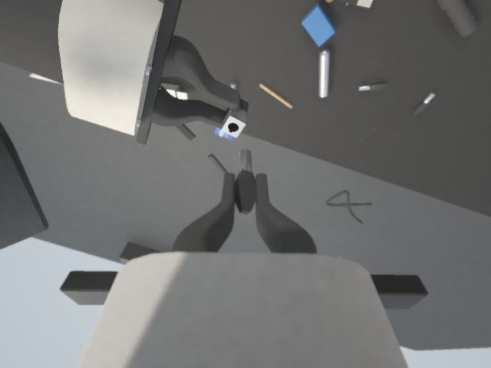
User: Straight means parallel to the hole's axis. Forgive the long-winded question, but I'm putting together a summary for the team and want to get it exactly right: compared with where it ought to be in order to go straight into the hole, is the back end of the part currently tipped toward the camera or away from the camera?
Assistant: Away

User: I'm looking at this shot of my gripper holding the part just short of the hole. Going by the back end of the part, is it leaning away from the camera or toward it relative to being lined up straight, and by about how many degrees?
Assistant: Away from the camera, 5°

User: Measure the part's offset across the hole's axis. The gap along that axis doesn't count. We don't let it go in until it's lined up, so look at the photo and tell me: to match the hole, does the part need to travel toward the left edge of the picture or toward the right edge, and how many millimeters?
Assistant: Toward the left edge, 9.1 mm

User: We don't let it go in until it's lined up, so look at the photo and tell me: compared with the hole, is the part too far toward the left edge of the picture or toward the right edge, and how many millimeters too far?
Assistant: Toward the right edge, 9.1 mm

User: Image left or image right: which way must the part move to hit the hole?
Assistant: Image left

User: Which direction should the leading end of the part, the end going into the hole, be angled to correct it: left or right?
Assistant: right

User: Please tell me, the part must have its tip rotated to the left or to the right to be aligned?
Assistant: To the right.

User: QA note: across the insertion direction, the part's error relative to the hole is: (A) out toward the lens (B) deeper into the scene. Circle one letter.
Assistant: A

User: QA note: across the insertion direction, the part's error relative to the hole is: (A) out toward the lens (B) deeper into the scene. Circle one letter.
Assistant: A
